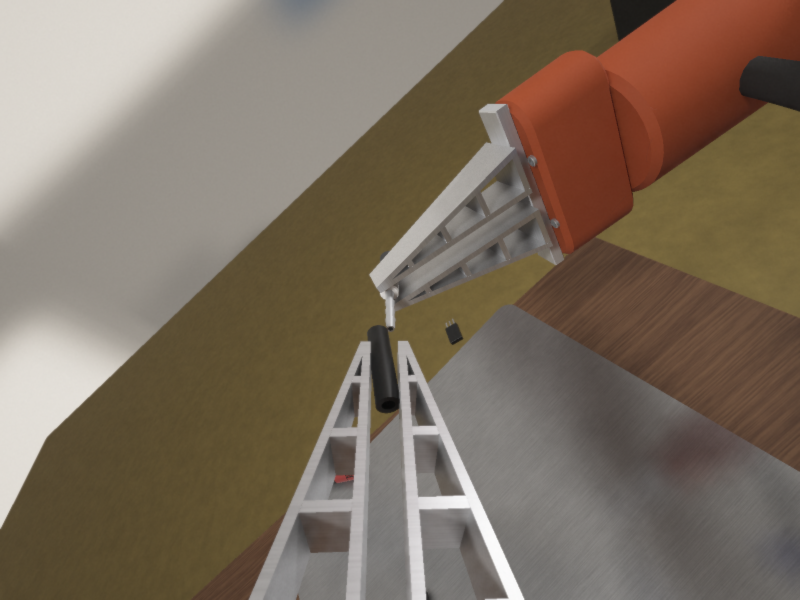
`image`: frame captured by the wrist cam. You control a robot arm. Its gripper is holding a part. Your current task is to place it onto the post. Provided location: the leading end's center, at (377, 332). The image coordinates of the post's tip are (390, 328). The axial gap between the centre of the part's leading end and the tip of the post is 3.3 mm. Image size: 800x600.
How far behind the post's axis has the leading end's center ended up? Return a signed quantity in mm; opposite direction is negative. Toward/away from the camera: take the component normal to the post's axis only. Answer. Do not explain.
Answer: -0.8
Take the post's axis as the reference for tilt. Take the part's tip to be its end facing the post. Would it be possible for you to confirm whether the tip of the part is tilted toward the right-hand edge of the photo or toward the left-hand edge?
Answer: It is tilted toward the left-hand edge.
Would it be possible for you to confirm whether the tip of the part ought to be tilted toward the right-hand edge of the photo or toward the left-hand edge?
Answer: It ought to be tilted toward the right-hand edge.
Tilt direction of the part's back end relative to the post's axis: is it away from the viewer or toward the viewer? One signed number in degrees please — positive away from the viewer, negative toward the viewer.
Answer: +1
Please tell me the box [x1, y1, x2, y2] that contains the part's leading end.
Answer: [367, 324, 387, 340]
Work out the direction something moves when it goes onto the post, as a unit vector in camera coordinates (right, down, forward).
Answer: [-0.04, -0.59, 0.81]
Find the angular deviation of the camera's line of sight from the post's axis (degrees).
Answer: 40
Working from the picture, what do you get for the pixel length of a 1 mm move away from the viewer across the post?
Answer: 1.8
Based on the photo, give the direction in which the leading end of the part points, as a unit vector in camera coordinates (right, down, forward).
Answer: [-0.15, -0.60, 0.79]
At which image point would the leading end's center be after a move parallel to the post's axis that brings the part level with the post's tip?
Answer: (377, 327)
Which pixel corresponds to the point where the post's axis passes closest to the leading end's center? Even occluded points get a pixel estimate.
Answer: (390, 334)
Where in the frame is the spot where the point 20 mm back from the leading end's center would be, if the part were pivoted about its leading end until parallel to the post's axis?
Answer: (376, 368)
